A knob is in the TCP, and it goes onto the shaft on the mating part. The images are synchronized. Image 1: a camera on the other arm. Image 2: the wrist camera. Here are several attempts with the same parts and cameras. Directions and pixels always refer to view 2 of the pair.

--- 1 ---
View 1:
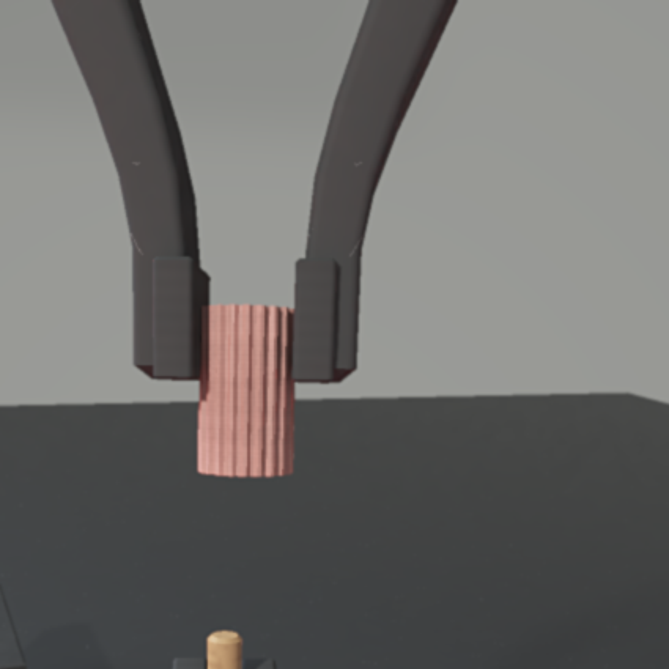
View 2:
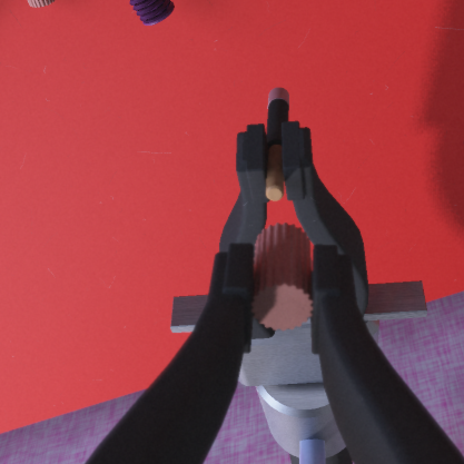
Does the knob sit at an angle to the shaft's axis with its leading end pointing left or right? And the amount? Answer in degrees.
0.0 degrees
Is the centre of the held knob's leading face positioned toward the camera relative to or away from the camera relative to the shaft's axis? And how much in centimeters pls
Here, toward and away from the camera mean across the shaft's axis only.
Toward, 0.08 cm
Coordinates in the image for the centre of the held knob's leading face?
(283, 244)
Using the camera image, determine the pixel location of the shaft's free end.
(274, 194)
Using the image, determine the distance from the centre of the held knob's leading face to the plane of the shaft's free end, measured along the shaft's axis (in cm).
2.58 cm

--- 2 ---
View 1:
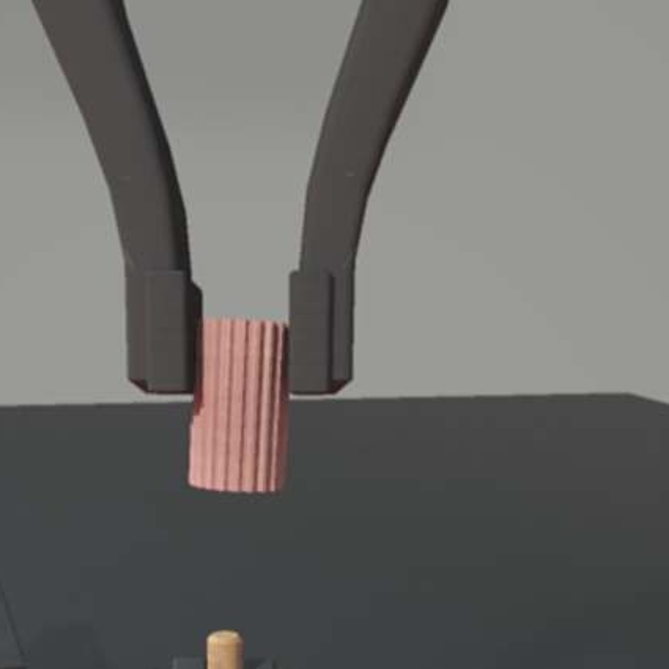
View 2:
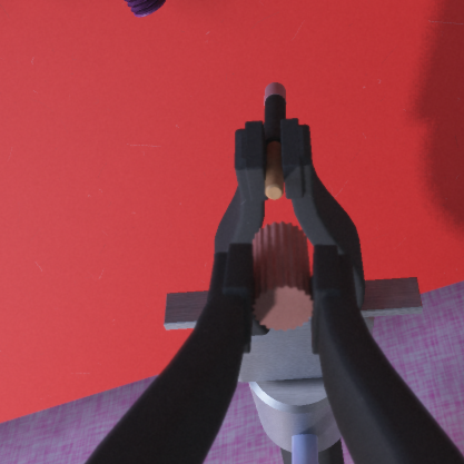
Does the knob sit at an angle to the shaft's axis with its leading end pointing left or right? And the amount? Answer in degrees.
Left, 1.8 degrees
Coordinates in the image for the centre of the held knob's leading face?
(279, 243)
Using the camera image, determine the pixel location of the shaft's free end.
(274, 193)
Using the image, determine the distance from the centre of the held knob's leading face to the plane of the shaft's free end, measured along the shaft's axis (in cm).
2.38 cm
